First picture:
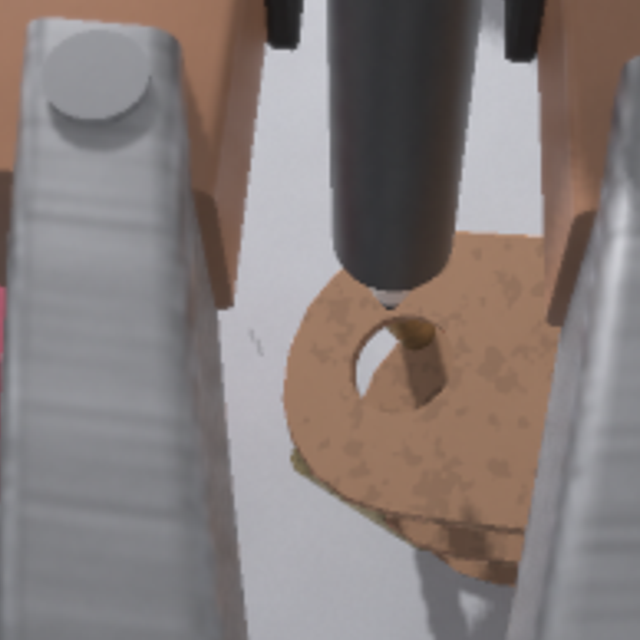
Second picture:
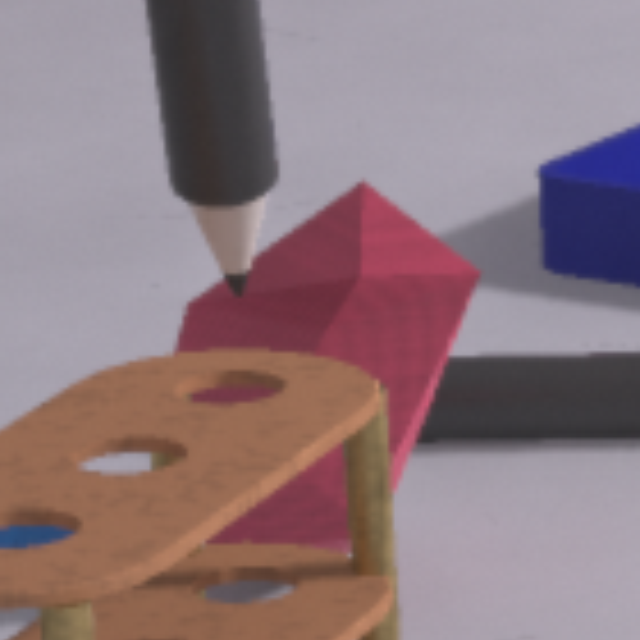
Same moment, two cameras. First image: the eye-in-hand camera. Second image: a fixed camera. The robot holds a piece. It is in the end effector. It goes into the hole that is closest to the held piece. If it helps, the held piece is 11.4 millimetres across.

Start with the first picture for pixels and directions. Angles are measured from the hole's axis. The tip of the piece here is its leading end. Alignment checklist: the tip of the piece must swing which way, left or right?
right
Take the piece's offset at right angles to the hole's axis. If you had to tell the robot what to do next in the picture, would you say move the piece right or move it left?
I'd say move it left.
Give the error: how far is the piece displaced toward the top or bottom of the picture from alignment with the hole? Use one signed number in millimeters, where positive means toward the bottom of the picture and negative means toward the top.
-2 mm
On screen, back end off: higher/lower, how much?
Higher, 2.7°
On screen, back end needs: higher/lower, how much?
Lower, 2.7°
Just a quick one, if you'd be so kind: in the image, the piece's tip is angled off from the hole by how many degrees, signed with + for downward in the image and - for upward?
+2.7°
